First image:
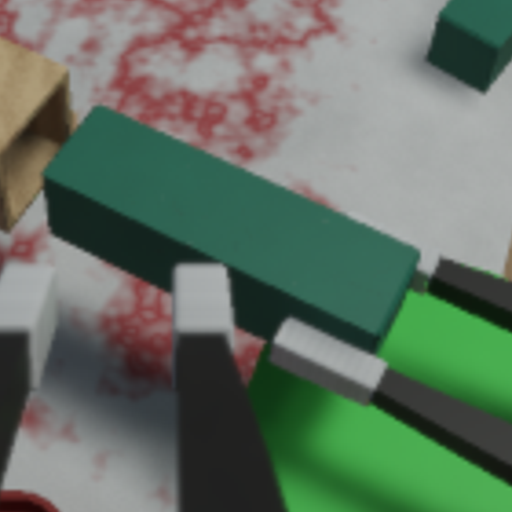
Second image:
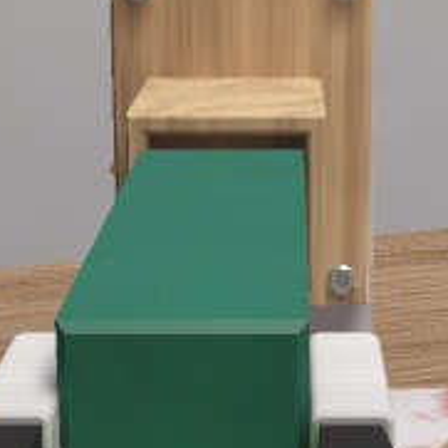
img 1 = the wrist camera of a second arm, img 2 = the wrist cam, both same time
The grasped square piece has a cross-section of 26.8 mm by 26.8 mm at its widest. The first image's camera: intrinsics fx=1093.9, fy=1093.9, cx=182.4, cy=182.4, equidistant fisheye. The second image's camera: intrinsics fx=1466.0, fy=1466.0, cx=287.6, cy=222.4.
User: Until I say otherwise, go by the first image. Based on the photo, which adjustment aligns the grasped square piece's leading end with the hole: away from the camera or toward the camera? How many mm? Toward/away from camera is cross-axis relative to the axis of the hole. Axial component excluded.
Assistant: away, 0.2 mm

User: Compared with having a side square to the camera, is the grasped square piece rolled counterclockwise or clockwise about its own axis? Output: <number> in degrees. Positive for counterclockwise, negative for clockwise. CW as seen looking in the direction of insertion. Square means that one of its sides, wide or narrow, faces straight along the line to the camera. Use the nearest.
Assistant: -31.2

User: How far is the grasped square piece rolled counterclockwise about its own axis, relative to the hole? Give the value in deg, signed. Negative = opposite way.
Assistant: 0.0

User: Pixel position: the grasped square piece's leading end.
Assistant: x=70, y=167

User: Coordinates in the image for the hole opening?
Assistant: x=38, y=152

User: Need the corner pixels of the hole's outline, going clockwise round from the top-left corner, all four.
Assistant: x=62, y=85, x=68, y=149, x=14, y=217, x=3, y=156

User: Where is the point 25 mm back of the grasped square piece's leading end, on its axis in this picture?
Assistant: x=151, y=206

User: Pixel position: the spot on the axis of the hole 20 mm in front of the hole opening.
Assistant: x=101, y=182

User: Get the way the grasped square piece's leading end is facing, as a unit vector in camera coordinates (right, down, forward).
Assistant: [-0.87, -0.41, 0.28]

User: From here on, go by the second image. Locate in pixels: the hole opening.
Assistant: x=226, y=213

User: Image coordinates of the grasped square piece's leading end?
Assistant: x=223, y=226

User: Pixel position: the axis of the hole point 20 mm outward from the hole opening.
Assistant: x=221, y=242

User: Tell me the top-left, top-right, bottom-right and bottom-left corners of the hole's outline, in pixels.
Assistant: x=146, y=136, x=305, y=136, x=304, y=288, x=150, y=288

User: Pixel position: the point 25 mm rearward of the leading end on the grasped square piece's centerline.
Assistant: x=215, y=267

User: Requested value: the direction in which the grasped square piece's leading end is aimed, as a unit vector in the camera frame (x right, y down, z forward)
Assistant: [0.00, -0.25, 0.97]

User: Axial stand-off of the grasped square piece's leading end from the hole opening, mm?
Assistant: 10.4 mm

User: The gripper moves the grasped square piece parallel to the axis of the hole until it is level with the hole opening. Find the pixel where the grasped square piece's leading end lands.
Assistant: x=225, y=212

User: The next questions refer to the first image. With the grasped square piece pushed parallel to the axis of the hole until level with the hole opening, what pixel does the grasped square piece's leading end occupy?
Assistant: x=37, y=152
